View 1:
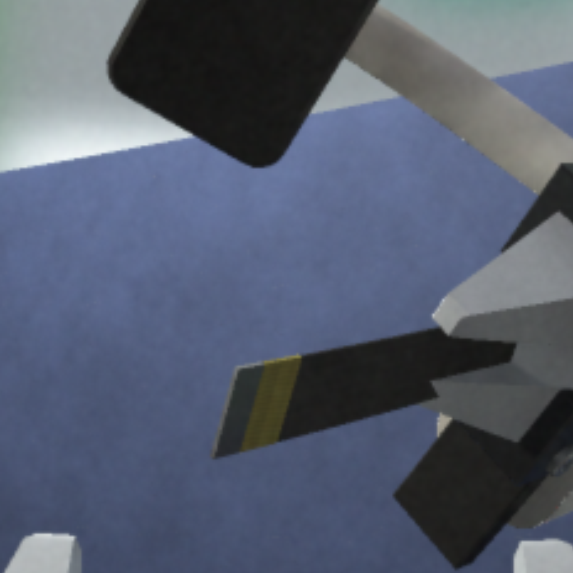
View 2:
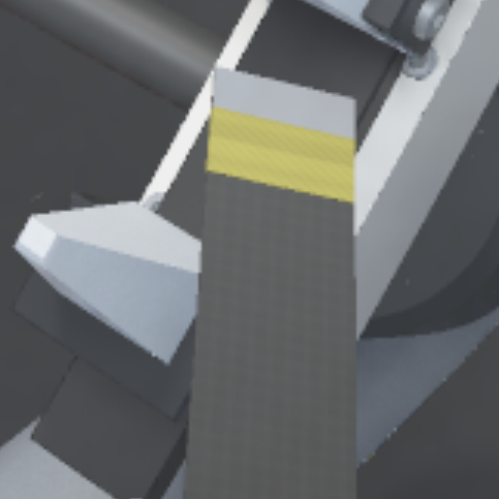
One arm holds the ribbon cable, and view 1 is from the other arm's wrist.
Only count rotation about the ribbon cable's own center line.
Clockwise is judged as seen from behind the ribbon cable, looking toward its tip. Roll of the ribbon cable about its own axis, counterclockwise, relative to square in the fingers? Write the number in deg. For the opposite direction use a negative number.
-18
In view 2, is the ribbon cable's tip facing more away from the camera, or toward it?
Away
